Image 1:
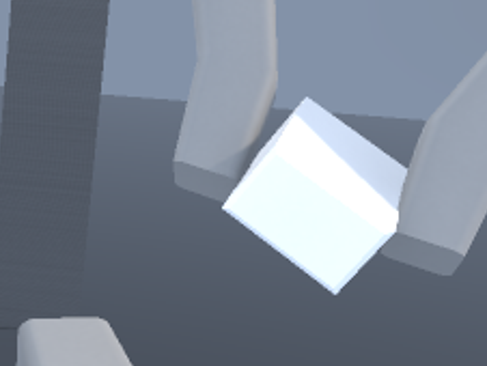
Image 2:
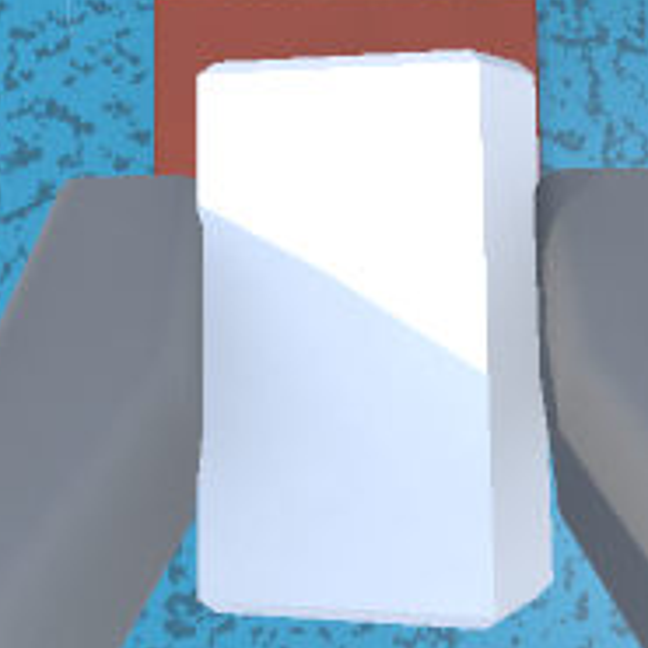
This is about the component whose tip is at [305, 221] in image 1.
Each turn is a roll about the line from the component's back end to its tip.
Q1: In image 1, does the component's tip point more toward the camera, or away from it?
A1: toward
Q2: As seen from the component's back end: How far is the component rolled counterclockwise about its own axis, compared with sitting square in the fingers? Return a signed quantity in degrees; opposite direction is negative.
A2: 21
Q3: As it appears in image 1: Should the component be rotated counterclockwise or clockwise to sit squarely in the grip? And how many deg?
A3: 21 degrees counterclockwise
